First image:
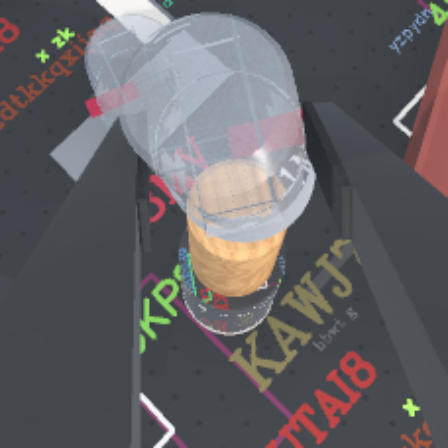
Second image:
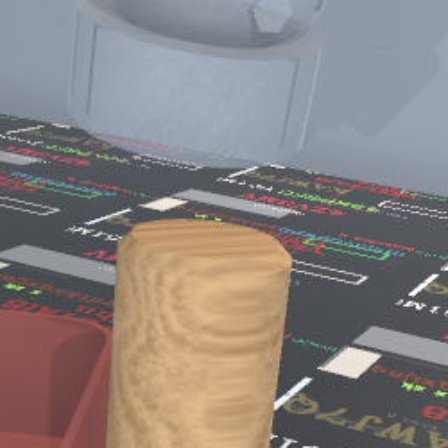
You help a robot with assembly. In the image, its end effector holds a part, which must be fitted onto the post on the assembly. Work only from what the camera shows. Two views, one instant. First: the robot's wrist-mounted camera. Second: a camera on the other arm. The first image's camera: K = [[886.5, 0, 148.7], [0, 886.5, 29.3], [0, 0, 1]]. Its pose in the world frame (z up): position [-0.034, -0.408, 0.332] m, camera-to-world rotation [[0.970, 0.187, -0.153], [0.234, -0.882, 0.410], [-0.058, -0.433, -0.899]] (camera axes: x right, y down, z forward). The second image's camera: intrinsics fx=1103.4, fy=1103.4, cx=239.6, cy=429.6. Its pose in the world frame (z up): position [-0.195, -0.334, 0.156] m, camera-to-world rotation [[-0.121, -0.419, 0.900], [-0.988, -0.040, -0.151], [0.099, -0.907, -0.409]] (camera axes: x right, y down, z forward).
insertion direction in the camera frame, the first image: [0.06, 0.43, 0.90]

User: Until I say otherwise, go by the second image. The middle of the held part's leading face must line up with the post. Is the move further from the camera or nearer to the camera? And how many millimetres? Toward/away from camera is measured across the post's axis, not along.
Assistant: further, 0.5 mm
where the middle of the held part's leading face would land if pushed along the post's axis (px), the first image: (241, 190)

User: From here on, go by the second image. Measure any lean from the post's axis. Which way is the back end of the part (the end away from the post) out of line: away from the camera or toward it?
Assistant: Toward it

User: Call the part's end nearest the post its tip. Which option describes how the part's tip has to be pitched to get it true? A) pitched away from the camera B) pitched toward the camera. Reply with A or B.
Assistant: B
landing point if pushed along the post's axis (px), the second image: (177, 236)
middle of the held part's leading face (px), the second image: (186, 123)
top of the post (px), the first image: (238, 206)
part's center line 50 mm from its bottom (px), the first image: (205, 96)
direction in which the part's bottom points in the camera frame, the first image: [0.23, 0.41, 0.88]
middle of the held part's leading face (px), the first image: (243, 171)

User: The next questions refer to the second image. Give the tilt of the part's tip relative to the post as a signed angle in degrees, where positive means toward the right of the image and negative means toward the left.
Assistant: -4°

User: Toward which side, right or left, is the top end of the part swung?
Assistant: right
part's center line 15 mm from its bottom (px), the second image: (202, 12)
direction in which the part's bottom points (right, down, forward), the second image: [-0.17, 0.82, 0.55]
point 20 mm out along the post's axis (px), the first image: (241, 183)
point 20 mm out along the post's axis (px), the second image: (218, 96)

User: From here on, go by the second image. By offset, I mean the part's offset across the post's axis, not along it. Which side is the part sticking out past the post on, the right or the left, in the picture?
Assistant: left
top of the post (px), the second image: (206, 237)
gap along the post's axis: 16.0 mm
